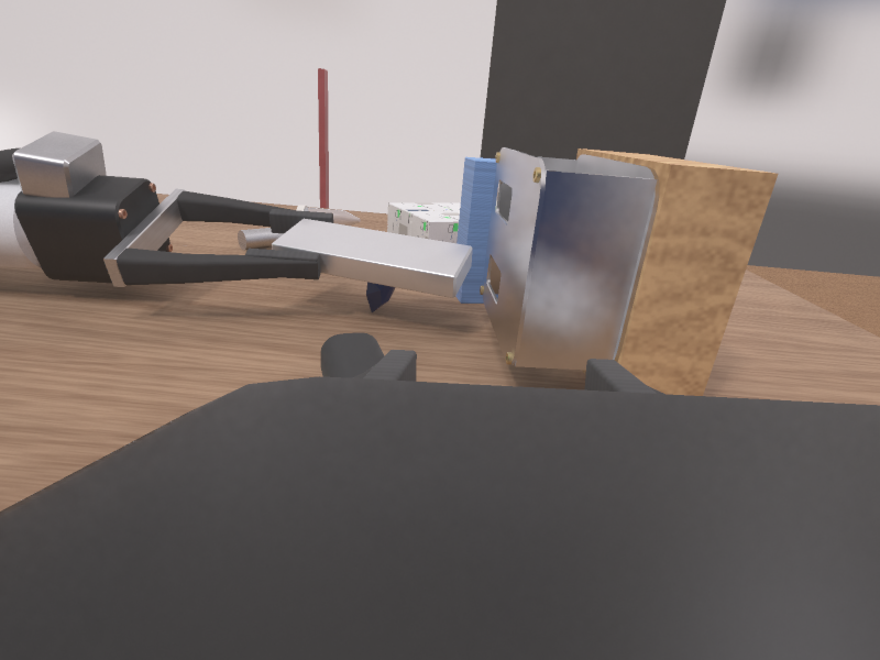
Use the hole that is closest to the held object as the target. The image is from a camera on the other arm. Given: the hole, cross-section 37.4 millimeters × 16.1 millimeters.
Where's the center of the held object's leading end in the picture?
(464, 271)

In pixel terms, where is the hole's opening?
(493, 278)

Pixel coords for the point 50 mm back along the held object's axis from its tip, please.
(376, 256)

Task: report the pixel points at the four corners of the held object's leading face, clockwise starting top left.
(472, 248), (471, 266), (455, 296), (456, 277)

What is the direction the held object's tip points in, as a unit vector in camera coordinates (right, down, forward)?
[0.95, 0.20, -0.22]

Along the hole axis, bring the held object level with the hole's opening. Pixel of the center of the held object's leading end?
(492, 273)

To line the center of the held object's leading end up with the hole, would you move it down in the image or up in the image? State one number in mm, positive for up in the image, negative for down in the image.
-2.3

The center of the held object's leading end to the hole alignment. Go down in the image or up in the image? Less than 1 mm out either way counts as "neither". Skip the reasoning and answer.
down

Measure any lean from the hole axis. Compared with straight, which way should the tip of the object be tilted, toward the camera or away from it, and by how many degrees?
Away from the camera, 18°

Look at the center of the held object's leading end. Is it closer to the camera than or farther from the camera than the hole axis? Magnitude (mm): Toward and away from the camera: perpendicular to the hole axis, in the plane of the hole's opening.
Unclear from this view: probably between 1.0 mm closer and 13.0 mm farther. I'd look again from closer, or from another side.

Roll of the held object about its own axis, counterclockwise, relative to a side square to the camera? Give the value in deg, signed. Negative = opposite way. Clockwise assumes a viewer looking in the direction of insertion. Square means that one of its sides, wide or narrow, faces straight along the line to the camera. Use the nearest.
-31

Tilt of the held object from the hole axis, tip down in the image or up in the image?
down

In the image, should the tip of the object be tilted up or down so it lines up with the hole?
up

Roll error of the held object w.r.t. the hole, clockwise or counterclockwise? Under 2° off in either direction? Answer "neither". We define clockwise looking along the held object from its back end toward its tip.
clockwise
